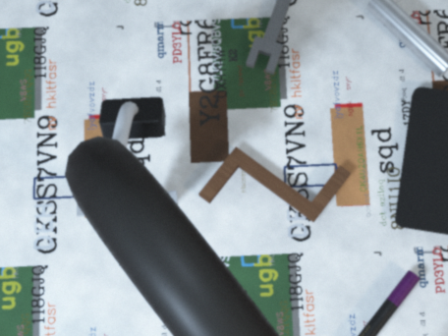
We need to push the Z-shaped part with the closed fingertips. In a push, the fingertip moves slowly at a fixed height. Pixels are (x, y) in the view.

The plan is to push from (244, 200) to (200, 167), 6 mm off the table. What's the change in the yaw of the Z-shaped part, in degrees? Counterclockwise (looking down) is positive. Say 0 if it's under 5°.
-13
